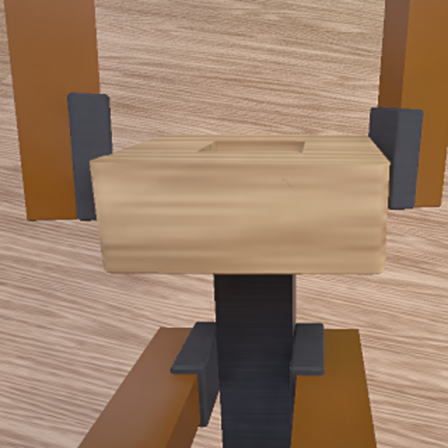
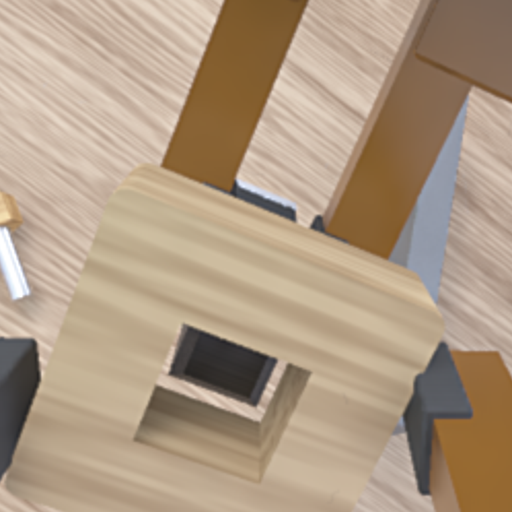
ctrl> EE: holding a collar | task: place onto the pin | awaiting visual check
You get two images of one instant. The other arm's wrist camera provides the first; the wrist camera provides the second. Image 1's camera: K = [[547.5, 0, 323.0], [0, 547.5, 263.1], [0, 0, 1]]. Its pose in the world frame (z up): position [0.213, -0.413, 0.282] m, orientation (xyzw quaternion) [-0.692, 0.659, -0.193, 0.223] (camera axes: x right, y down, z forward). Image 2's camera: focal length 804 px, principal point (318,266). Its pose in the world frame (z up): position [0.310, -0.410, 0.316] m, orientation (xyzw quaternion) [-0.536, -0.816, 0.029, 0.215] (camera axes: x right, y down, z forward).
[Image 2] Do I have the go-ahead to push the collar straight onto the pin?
Yes. It's lined up and straight, so slide it straight on.

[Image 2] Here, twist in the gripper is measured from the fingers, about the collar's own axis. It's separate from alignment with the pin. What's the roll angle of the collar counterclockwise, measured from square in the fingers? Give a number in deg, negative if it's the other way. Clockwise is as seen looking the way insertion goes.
-23
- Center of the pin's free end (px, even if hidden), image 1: (256,237)
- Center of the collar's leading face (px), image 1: (258,236)
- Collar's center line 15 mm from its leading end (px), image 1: (256,160)
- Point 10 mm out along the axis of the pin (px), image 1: (255,188)
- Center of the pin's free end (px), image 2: (229,356)
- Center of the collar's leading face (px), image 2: (228,352)
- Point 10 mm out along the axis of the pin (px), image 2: (226,384)
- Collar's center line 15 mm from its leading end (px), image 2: (222,397)
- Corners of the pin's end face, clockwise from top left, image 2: (209,311), (276,337), (249,398), (182,374)
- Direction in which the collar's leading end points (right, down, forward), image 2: [-0.06, -0.30, 0.95]
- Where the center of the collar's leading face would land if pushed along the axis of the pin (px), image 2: (228,351)
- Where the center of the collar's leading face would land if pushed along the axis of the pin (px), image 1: (258,238)
